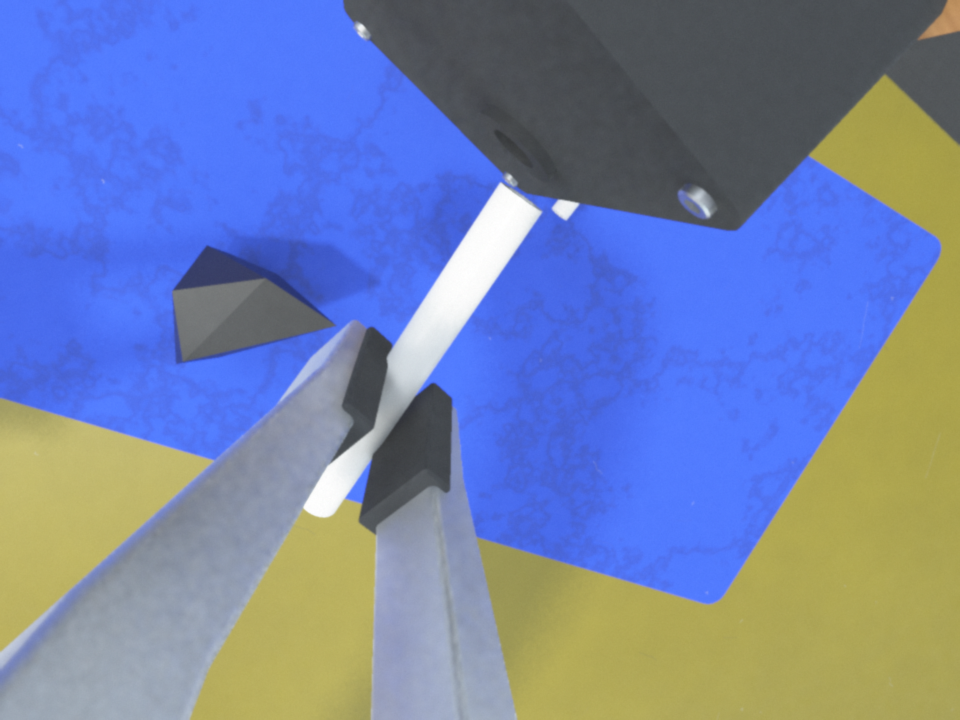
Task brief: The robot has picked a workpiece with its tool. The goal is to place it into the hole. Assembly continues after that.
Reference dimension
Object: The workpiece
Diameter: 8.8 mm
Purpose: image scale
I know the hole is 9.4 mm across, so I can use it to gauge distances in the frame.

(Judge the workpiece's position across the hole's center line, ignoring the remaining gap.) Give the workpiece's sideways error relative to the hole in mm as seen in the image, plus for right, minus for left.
+6 mm

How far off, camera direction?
4 mm too close to the camera.

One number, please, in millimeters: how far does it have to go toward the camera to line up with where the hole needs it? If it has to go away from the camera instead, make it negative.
-4 mm

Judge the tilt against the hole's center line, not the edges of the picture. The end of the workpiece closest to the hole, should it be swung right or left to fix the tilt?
It should be swung right.

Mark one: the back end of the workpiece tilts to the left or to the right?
right

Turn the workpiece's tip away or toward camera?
away
